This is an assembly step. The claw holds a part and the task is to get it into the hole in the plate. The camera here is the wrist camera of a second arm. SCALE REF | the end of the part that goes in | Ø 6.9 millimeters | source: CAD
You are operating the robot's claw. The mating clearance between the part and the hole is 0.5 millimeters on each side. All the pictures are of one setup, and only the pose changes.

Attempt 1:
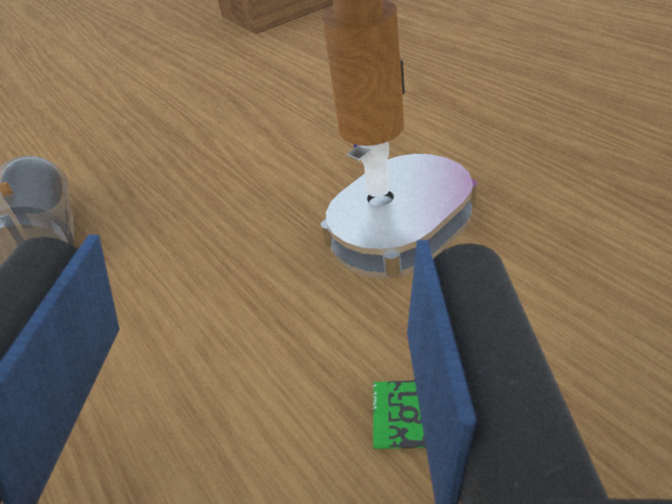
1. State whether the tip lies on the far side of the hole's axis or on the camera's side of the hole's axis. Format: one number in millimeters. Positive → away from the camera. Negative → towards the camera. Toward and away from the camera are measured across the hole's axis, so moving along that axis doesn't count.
1.2
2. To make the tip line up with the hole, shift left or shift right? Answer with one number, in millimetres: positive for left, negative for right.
-0.4
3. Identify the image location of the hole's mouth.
(380, 197)
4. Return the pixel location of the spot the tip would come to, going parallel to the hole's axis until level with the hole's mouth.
(378, 195)

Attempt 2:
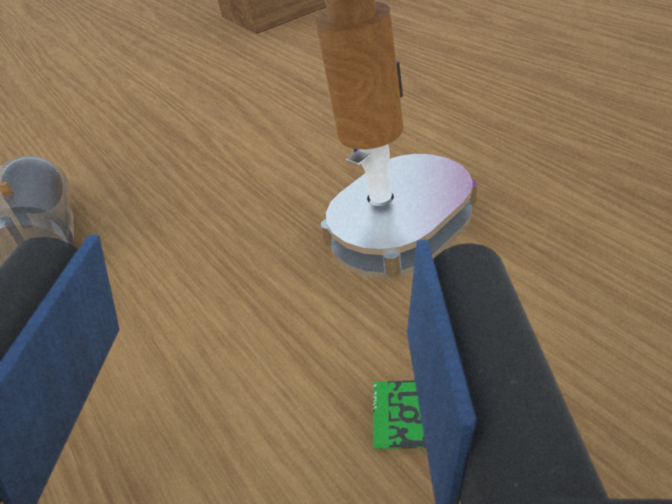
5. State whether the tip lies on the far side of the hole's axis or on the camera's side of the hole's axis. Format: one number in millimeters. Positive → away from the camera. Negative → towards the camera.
-2.1
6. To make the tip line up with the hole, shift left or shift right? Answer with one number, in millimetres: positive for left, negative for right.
0.2
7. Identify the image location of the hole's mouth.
(380, 197)
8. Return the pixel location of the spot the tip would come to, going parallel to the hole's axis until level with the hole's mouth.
(381, 201)

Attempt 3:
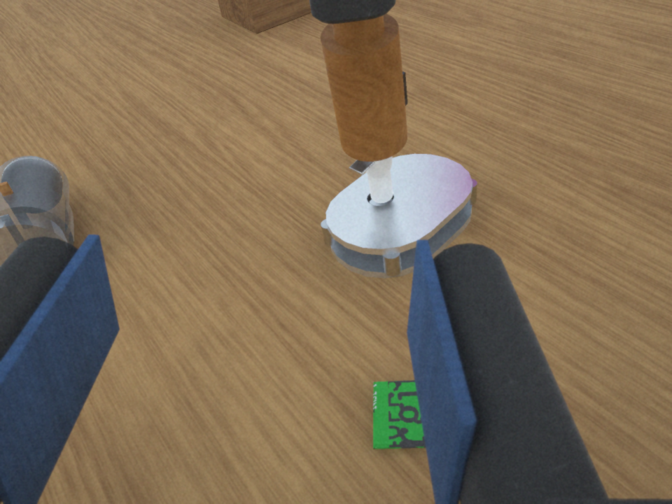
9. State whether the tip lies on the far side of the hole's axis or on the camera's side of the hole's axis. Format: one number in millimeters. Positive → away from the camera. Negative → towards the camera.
-1.4
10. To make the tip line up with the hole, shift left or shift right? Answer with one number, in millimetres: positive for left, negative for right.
0.6
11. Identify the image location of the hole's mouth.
(380, 197)
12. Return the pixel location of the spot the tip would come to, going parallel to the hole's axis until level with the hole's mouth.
(382, 200)

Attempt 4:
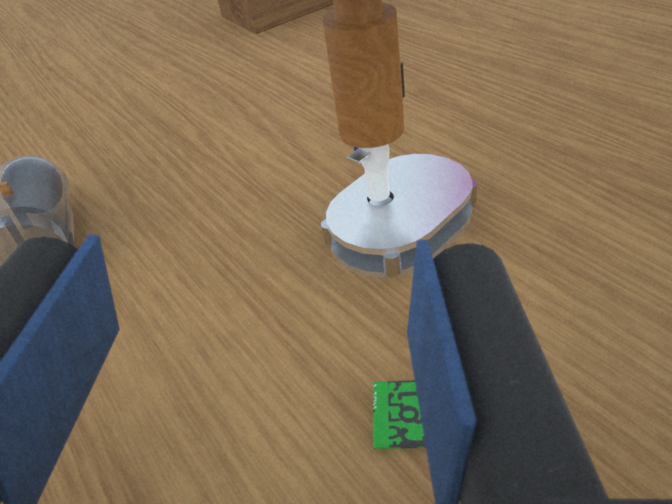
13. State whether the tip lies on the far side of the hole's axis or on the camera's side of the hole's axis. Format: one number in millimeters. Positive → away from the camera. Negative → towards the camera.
0.0
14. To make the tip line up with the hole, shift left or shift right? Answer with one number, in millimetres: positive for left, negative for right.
-0.4
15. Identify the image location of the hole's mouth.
(380, 197)
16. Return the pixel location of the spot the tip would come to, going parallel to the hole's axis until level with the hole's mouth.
(379, 197)

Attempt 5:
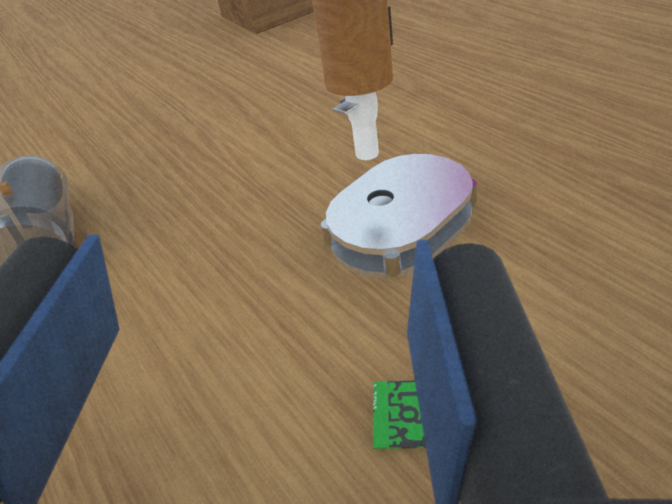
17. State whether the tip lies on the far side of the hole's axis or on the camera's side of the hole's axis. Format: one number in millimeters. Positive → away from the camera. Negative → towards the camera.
0.9
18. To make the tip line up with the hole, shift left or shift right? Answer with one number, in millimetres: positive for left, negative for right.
-2.5
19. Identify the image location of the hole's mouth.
(380, 197)
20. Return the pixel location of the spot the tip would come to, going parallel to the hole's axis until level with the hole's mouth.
(372, 196)

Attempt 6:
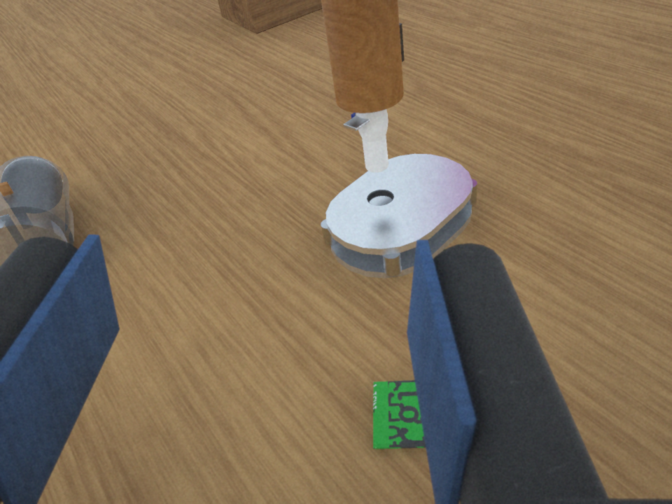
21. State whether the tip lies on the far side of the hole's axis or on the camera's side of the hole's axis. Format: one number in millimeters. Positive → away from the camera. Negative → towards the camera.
0.0
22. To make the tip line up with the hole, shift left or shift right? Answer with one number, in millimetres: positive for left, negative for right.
0.0
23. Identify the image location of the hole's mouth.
(380, 197)
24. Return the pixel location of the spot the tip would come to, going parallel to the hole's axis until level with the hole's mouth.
(380, 197)

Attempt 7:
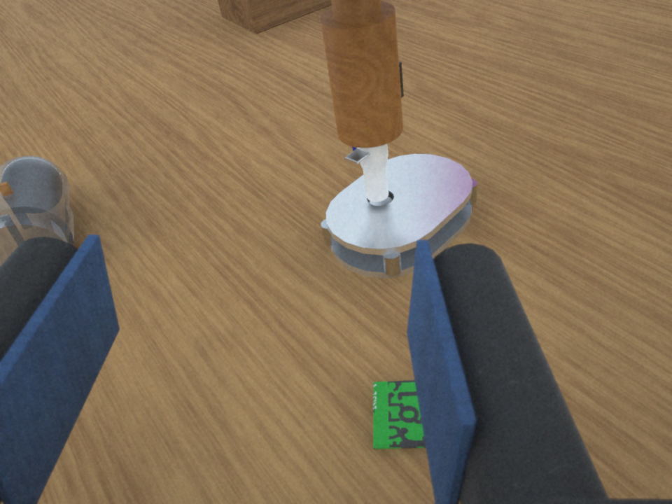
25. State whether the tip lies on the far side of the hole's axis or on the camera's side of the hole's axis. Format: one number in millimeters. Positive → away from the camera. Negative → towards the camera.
-1.2
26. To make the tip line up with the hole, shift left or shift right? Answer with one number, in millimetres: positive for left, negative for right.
-0.8
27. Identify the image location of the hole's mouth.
(380, 197)
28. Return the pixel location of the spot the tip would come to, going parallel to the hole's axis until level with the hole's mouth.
(377, 200)

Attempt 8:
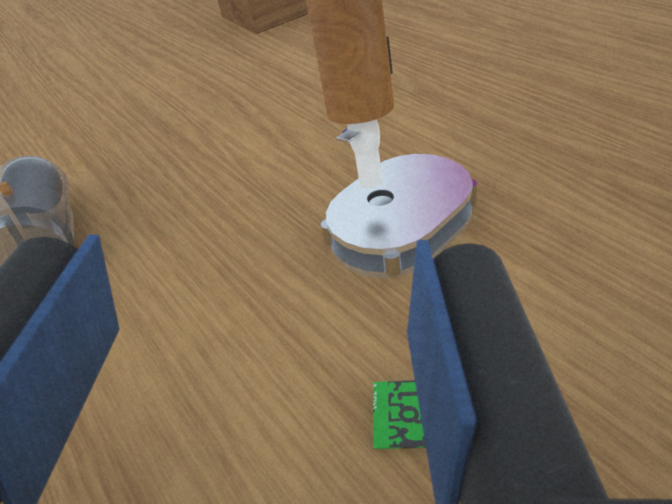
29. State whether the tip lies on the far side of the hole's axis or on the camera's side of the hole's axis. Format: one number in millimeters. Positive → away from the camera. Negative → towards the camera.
-4.3
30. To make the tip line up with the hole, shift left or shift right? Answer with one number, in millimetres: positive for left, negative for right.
-2.3
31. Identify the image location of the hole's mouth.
(380, 197)
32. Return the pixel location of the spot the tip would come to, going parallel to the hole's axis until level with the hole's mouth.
(374, 206)
